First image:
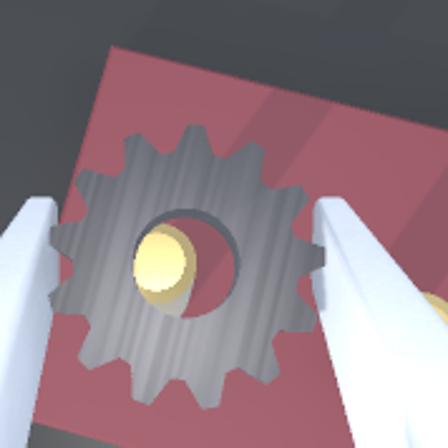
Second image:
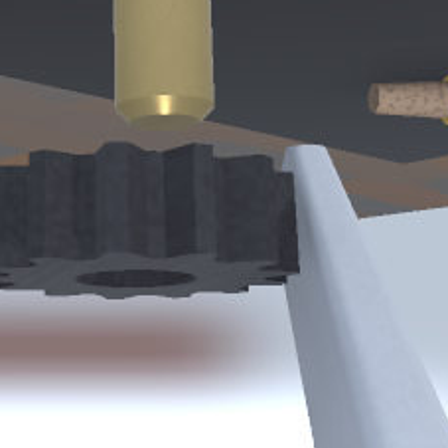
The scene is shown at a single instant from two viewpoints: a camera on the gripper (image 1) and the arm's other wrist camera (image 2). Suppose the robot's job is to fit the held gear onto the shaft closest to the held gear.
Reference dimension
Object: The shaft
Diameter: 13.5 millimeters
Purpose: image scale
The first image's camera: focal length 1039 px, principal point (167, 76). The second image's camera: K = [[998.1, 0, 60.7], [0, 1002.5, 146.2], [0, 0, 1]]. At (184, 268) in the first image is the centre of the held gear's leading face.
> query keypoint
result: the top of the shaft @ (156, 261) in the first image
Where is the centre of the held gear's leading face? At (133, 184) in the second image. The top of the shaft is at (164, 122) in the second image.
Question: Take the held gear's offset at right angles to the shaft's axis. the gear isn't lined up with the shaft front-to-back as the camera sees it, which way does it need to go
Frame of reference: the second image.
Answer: back, away from the camera
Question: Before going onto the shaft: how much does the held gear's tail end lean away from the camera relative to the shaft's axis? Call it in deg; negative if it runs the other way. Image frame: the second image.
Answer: -3
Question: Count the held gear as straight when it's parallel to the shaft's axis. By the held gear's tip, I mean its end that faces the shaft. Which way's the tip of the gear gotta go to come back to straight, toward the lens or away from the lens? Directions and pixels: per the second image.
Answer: Toward
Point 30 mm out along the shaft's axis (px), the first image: (154, 236)
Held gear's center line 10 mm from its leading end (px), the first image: (185, 263)
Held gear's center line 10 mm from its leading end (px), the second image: (135, 259)
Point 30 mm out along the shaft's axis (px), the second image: (170, 348)
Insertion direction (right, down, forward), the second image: [0.00, -0.97, 0.23]
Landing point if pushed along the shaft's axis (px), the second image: (132, 118)
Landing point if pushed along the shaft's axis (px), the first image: (183, 274)
